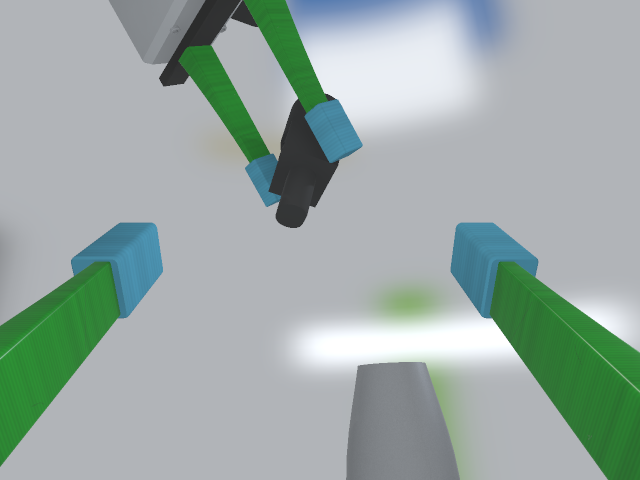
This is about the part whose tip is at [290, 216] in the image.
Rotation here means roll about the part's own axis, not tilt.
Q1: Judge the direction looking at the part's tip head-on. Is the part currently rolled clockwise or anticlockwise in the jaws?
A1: anticlockwise

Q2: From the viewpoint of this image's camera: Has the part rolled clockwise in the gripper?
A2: no

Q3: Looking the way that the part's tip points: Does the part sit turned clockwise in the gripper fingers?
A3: yes

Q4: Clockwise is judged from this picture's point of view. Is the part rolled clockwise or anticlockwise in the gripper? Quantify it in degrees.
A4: anticlockwise, 22.2°
